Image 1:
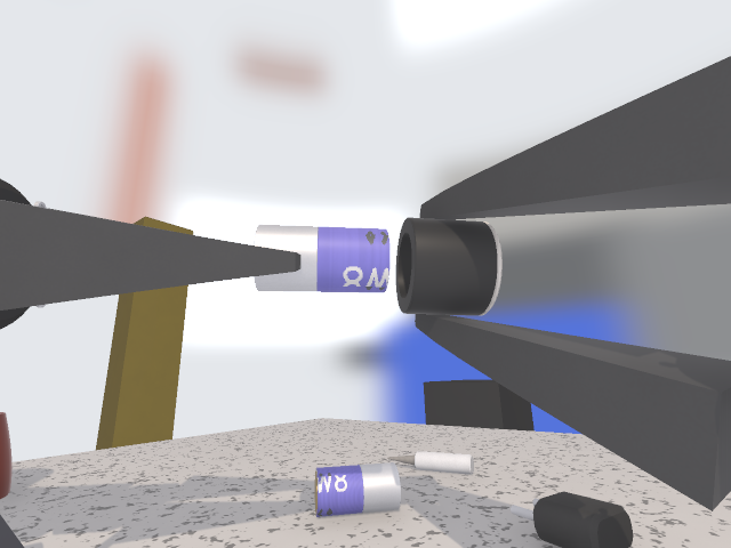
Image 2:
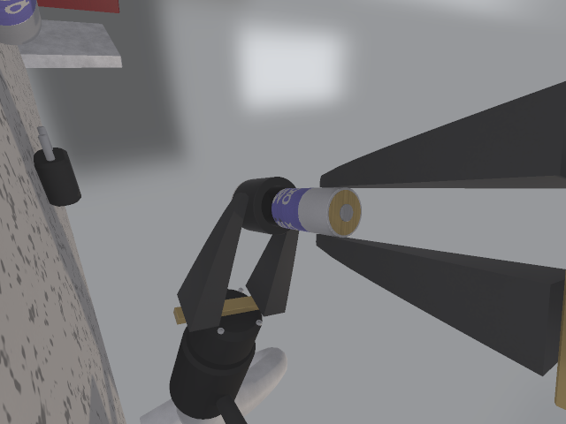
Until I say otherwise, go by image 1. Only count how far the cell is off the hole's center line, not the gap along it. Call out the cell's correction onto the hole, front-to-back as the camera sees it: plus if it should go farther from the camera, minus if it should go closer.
+1 mm
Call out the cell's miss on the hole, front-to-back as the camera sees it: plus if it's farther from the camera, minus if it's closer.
-1 mm
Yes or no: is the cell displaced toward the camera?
Yes
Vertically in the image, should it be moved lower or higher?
Lower
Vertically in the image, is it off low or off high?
High
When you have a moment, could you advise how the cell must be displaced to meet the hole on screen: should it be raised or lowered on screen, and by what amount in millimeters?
Lowered, 2 mm
